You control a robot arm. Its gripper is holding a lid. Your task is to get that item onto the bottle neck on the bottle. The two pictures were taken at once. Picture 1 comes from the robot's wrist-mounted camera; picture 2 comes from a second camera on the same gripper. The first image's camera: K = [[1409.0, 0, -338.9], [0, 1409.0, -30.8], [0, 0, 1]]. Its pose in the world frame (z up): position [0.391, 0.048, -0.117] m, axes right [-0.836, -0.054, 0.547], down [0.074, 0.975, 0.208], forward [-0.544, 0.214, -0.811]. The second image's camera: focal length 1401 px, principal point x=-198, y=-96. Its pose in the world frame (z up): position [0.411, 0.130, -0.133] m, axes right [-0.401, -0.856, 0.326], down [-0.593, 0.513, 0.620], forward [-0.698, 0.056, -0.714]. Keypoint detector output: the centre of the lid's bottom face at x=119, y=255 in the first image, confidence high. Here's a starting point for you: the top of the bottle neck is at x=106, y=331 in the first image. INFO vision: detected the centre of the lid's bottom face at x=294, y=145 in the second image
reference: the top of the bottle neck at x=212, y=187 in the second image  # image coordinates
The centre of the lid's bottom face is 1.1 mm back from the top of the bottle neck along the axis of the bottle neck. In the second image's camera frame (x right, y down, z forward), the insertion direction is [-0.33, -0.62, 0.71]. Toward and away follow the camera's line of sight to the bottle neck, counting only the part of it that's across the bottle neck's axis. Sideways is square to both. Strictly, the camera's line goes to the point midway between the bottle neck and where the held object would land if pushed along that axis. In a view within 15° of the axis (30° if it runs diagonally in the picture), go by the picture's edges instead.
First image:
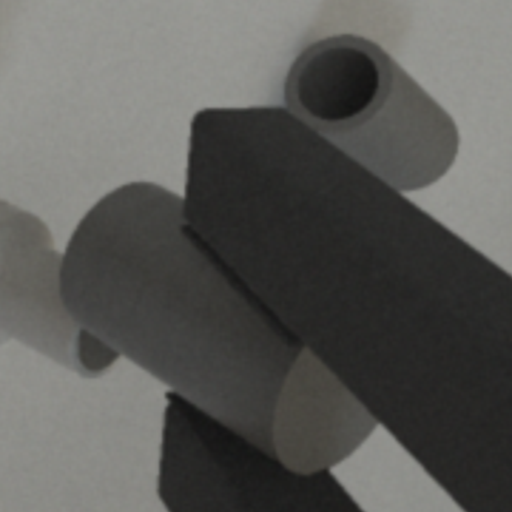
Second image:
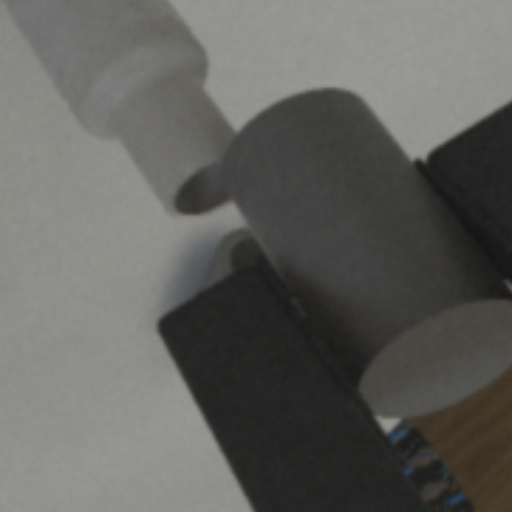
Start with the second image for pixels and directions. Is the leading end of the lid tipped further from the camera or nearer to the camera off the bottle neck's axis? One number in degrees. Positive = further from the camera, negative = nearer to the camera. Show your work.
Leading end at x=294, y=145
20 mm back along its center line: x=402, y=299
If it were straight, that would be at x=416, y=302
The difference has a component of 8.7 px nearer to the camera
At about 4.14 px/mm, that's 8.7 / 4.14 = 2.1 mm
Its tail end leans asin(2.1 / 20) = 6° that way, so its leading end points further from the camera
=> 6
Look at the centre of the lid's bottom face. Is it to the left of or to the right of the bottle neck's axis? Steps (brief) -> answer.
Leading end at x=294, y=145, bottle neck at x=212, y=187
Gap along the axis ≈ 1.1 mm
Pushed straight on, it lands at x=288, y=137
Its miss has a component of 91.0 px to the right
Scale that way ≈ 9.56 px/mm
Offset = 91.0 / 9.56 = 9.5 mm
=> Right
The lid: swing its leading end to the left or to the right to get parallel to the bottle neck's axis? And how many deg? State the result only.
Left, 3°
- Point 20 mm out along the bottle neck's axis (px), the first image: x=273, y=418
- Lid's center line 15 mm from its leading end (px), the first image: x=233, y=324
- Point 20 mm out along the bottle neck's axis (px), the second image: x=323, y=346
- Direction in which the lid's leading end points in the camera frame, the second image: [-0.23, -0.59, 0.77]
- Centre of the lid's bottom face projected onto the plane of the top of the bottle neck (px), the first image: x=111, y=251
